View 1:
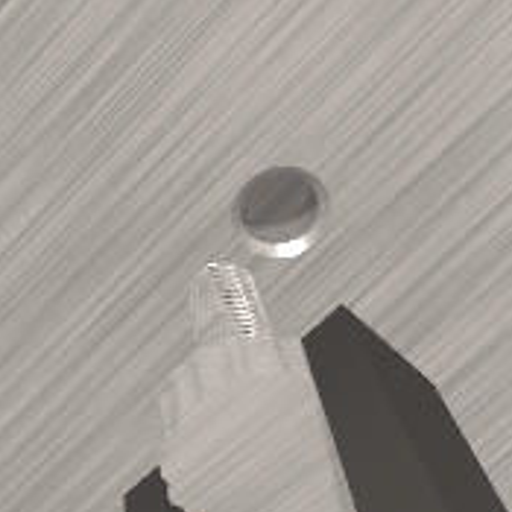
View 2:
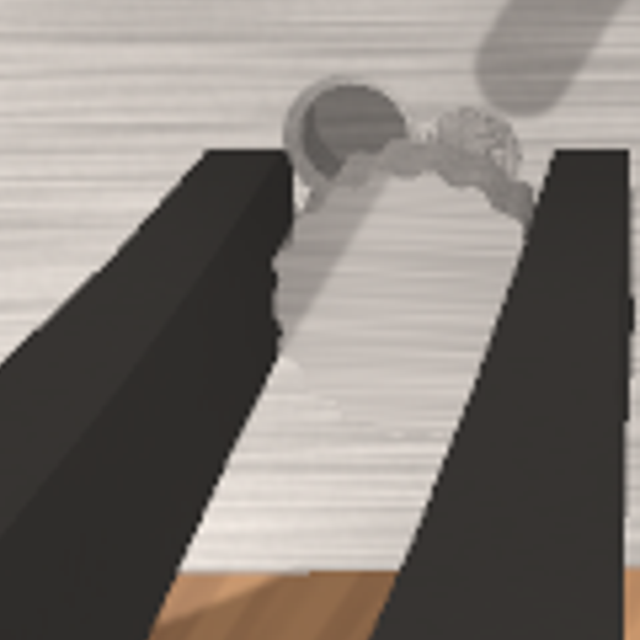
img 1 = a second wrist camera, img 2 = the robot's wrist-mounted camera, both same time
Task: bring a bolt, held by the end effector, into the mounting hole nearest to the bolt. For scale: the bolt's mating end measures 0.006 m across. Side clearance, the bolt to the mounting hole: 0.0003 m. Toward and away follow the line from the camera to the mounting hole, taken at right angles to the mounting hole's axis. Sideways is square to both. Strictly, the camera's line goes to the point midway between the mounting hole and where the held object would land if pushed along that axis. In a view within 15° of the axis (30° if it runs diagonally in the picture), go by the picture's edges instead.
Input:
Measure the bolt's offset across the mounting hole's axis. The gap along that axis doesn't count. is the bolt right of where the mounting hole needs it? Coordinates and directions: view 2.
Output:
yes
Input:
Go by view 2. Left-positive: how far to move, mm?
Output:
7 mm
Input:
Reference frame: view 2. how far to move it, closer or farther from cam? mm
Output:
farther, 4 mm
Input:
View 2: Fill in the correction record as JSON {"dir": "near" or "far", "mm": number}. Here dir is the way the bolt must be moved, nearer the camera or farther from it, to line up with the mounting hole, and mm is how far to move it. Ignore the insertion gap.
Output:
{"dir": "far", "mm": 4}
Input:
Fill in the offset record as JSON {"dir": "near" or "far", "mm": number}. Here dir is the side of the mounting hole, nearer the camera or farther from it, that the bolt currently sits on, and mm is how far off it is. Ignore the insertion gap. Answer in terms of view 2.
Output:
{"dir": "near", "mm": 4}
